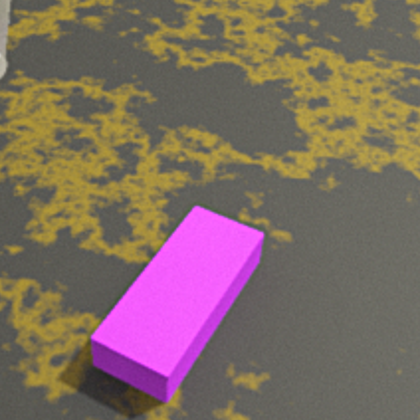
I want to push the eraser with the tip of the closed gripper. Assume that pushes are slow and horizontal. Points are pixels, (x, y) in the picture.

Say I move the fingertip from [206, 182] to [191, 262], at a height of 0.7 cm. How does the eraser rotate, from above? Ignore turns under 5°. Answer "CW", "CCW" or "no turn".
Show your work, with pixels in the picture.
In the picture, it goes mostly down.
The center of mass is at [182, 296].
The push's line passes through the center of mass.
Pushing down, through the center of mass, slides it with almost no turn.
Answer: no turn
